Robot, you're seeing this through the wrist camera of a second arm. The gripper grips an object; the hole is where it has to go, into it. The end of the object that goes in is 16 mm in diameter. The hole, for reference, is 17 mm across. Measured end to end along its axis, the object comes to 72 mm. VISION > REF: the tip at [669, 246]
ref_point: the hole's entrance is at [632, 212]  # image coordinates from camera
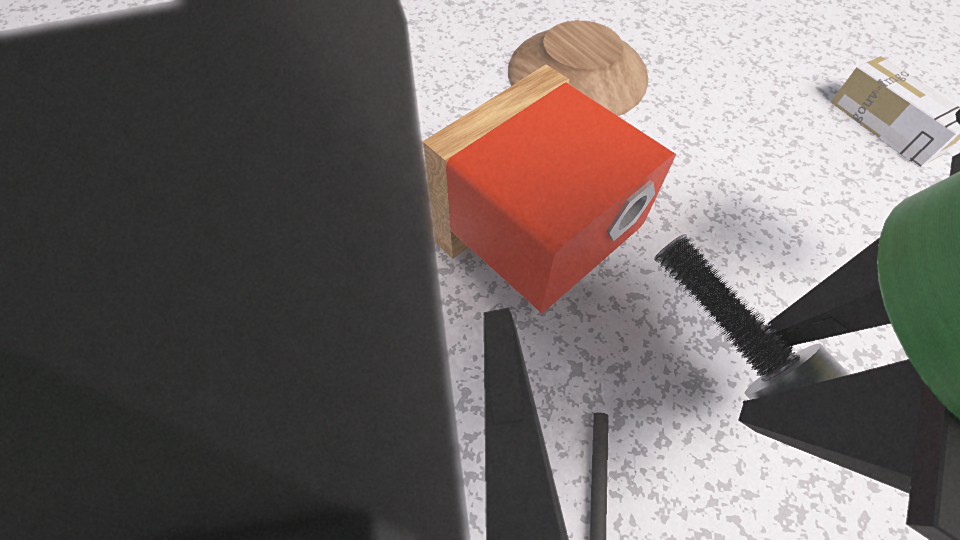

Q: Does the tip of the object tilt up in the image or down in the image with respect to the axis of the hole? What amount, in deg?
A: up, 11 degrees
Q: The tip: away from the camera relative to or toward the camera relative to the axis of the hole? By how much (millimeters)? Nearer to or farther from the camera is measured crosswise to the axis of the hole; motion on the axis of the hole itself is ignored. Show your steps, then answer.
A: Tip at [669, 246], hole at [632, 212]
Gap along the axis ≈ 19.5 mm
Pushed straight in, it lands at [630, 217]
Its miss has a component of 0.5 px away from the camera
Scale that way ≈ 0.59 px/mm
Offset = 0.5 / 0.59 = 0.8 mm
Final answer: away, 0.8 mm
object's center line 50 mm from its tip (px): [764, 350]
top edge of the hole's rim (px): [646, 195]
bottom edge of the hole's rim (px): [619, 229]
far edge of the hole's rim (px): [636, 215]
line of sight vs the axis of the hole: 76 degrees
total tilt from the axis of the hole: 11 degrees
